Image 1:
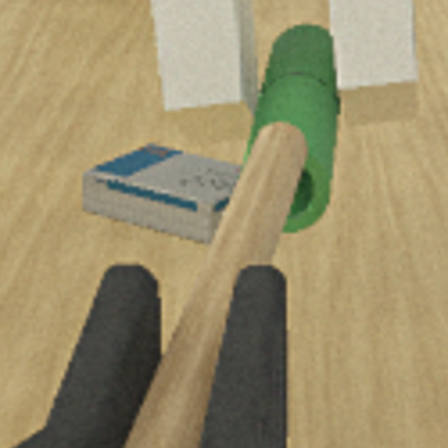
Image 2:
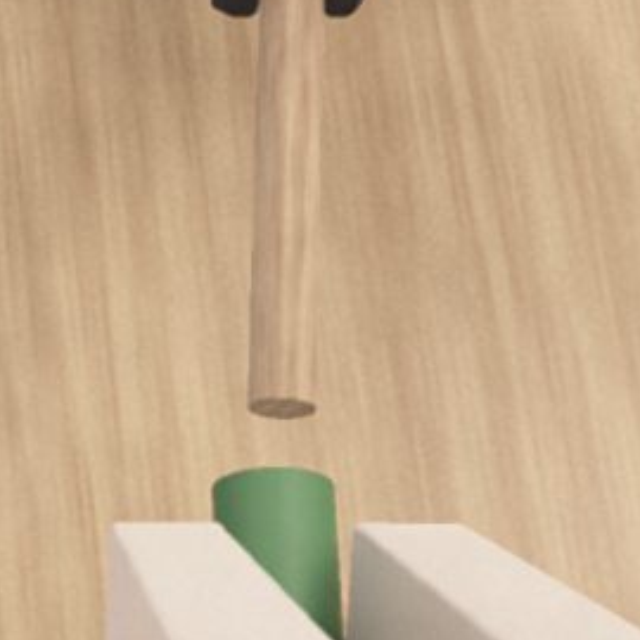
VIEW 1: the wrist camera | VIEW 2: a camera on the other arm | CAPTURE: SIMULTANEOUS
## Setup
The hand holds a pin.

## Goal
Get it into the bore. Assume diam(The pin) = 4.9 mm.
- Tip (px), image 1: (281, 148)
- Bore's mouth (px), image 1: (284, 190)
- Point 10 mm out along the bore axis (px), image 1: (274, 244)
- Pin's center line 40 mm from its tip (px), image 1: (193, 383)
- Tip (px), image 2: (281, 408)
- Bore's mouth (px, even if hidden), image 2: (272, 488)
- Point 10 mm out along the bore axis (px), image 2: (266, 366)
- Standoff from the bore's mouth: 3.9 mm
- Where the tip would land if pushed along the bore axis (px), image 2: (284, 458)
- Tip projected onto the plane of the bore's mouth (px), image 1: (284, 129)
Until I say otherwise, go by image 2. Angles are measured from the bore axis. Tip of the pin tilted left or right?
Left
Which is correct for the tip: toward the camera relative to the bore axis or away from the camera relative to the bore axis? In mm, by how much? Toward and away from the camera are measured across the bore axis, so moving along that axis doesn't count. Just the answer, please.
Toward, 6.1 mm
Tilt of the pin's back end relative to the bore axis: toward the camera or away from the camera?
Toward
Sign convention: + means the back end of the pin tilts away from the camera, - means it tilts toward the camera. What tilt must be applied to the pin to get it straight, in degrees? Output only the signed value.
+4
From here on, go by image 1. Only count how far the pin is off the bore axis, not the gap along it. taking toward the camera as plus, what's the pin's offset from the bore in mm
+6.1 mm
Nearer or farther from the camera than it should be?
nearer
